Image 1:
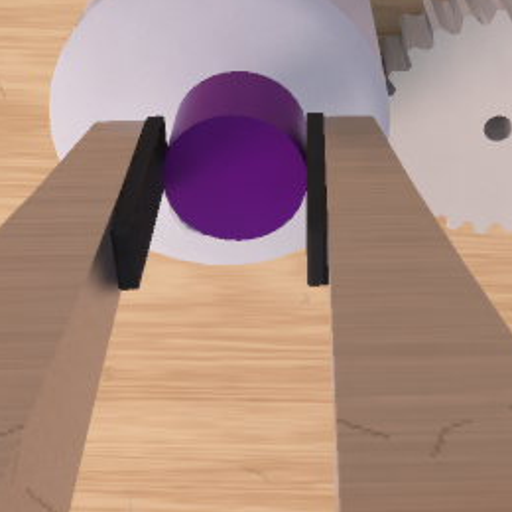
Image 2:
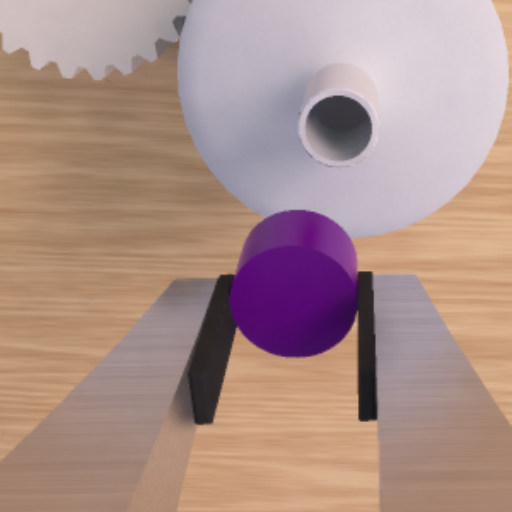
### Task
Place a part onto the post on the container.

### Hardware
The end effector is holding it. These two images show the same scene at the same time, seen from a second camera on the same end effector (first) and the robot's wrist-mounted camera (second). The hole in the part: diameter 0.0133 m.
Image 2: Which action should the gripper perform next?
Move the part 0.0027 m to the right and 0.0170 m toward the viewer. Then guide it straight on.
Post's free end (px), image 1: (209, 207)
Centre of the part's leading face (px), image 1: (240, 130)
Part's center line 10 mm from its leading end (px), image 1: (235, 172)
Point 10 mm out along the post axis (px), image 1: (203, 249)
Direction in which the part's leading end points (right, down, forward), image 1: [-0.01, -0.47, 0.88]
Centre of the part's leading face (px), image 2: (299, 262)
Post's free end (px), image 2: (338, 129)
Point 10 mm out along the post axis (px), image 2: (336, 151)
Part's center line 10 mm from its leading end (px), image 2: (294, 297)
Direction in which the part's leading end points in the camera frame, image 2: [-0.01, -0.47, 0.88]
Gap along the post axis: 0.0086 m
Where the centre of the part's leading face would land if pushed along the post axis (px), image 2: (303, 237)
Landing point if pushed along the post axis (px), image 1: (244, 99)
